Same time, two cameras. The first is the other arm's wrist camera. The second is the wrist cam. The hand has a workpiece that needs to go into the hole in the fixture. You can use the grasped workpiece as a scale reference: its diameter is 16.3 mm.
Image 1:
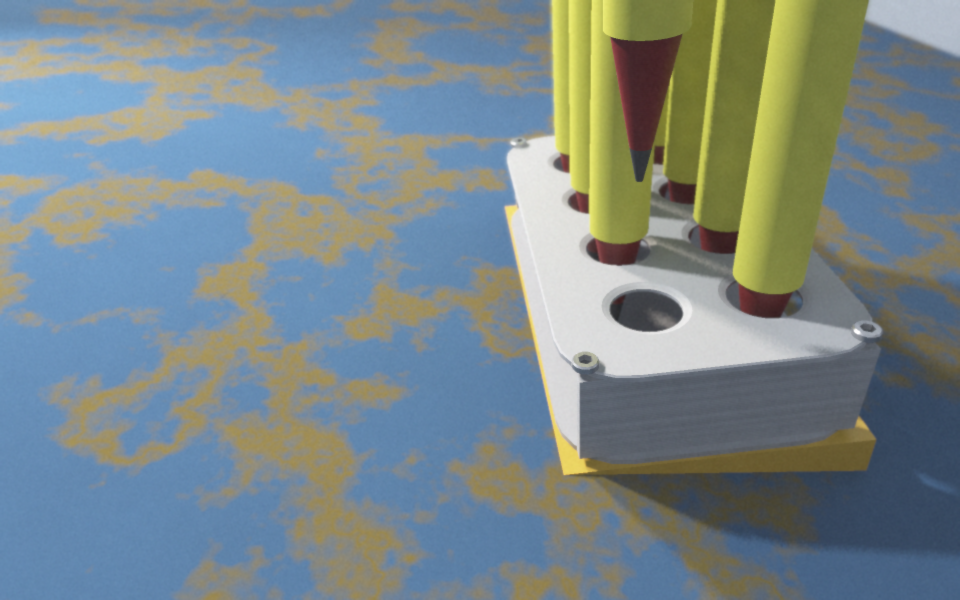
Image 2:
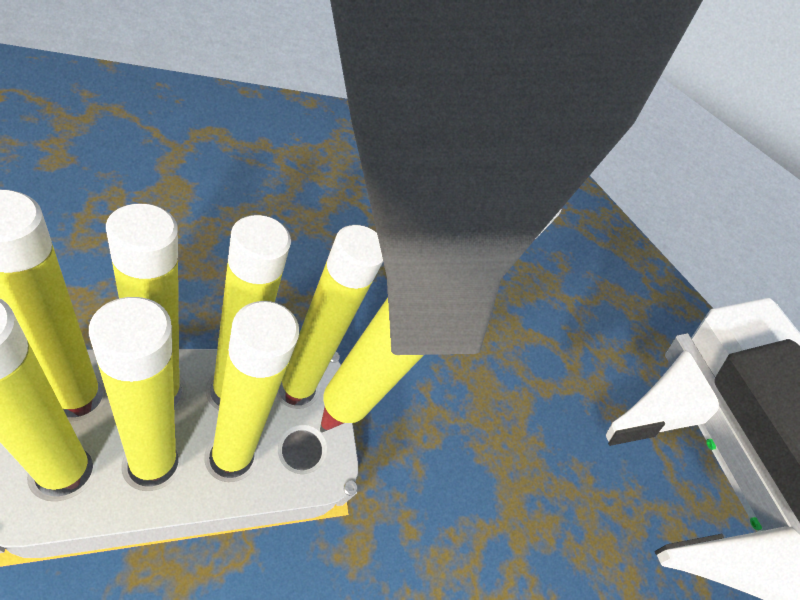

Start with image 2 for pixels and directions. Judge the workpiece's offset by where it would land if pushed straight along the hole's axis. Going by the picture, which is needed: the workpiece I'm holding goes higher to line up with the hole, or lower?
higher

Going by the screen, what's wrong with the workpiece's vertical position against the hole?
It's low

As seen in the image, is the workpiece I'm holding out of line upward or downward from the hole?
downward

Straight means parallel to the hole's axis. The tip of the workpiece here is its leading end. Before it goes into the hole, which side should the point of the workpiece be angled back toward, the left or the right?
It should be angled back toward the right.

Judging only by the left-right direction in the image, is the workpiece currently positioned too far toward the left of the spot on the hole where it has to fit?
No

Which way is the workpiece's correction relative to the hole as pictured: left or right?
Left

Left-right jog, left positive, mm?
1.0 mm
